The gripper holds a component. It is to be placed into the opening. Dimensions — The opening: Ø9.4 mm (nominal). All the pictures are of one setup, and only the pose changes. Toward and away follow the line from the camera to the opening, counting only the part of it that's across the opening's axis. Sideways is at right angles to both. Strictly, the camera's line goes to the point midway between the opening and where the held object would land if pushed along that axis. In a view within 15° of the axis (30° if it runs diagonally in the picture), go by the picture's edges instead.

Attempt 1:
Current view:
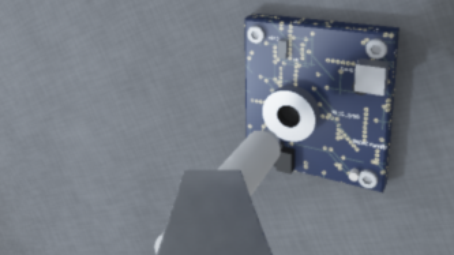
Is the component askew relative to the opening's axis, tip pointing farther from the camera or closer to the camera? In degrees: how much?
0°
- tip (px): (268, 140)
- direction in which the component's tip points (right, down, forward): [0.50, -0.27, 0.82]
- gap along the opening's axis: 19.8 mm

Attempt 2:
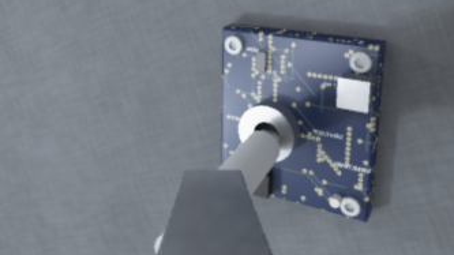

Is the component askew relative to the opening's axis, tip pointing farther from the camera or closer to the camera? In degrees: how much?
3° closer
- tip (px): (268, 140)
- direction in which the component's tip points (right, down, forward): [0.50, -0.27, 0.82]
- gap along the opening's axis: 1.5 mm

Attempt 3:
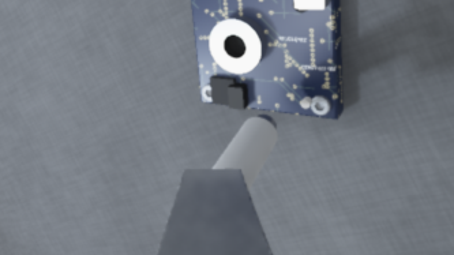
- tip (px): (265, 124)
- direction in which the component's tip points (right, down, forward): [0.47, -0.39, 0.79]
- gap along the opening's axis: 11.1 mm

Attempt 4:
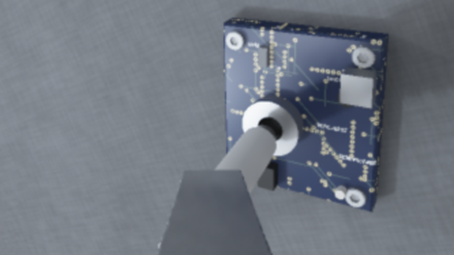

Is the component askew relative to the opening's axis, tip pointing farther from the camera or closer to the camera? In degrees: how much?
0°
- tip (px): (264, 135)
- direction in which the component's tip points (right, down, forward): [0.46, -0.30, 0.83]
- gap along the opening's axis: 2.9 mm

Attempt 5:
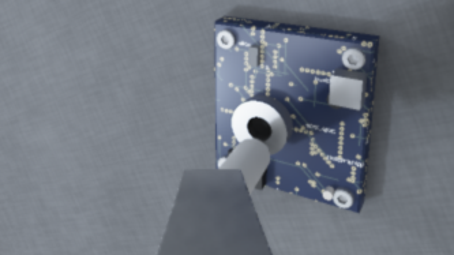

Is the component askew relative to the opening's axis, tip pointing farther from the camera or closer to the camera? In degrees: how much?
8° farther
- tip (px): (257, 148)
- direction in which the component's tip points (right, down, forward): [0.41, -0.18, 0.89]
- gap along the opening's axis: 1.0 mm

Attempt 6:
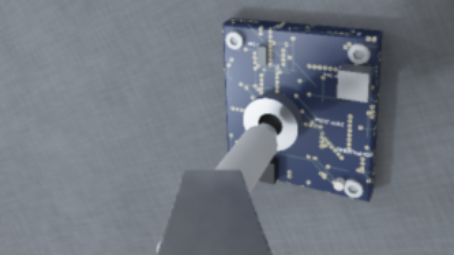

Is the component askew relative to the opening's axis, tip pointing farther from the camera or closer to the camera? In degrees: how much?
2° closer
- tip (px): (266, 134)
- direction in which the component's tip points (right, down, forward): [0.47, -0.32, 0.82]
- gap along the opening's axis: 9.0 mm
